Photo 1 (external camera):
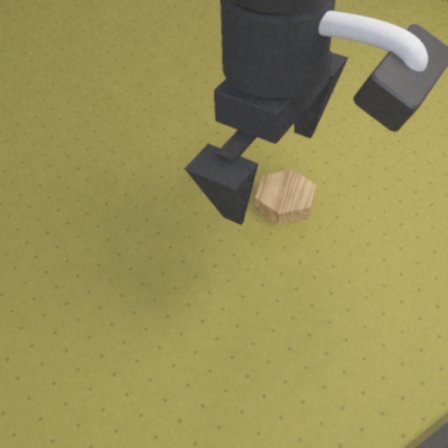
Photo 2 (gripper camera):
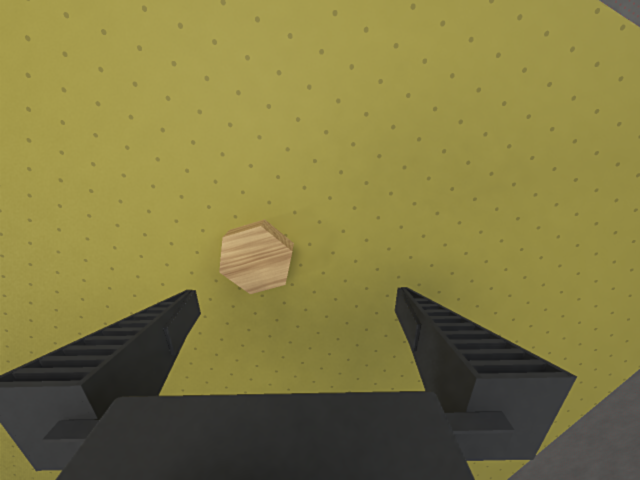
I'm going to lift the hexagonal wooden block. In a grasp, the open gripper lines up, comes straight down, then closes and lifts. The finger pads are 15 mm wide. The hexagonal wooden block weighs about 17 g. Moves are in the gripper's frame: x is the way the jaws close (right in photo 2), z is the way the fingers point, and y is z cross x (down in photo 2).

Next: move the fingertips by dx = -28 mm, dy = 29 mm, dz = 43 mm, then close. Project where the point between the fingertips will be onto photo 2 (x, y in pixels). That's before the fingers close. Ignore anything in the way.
[264, 298]

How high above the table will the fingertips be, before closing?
20 mm

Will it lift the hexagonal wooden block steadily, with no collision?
No.

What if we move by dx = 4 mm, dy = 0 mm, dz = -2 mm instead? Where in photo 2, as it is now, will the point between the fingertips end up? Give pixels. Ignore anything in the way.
[306, 303]
